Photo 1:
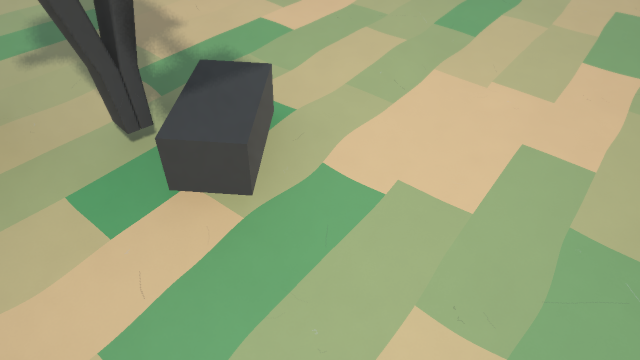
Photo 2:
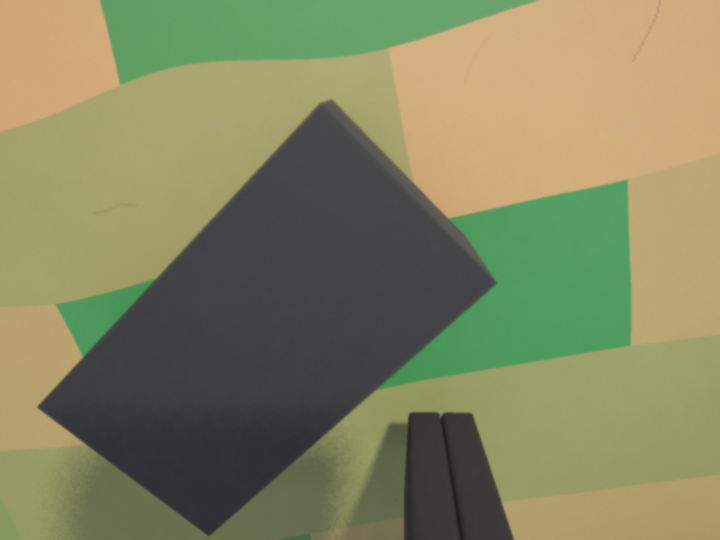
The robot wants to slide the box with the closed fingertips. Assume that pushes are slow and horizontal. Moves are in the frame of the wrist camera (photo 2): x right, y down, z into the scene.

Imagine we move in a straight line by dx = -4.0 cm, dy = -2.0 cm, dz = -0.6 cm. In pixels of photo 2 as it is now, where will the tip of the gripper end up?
(243, 363)

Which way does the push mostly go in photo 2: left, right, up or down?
left

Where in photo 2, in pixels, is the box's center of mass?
(271, 313)

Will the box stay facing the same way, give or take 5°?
No.

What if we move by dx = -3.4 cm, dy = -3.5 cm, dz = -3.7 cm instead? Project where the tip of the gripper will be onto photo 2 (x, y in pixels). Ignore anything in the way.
(242, 294)

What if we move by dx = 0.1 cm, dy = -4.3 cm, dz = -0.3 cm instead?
(444, 248)

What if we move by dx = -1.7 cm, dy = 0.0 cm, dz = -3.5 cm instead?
(356, 526)
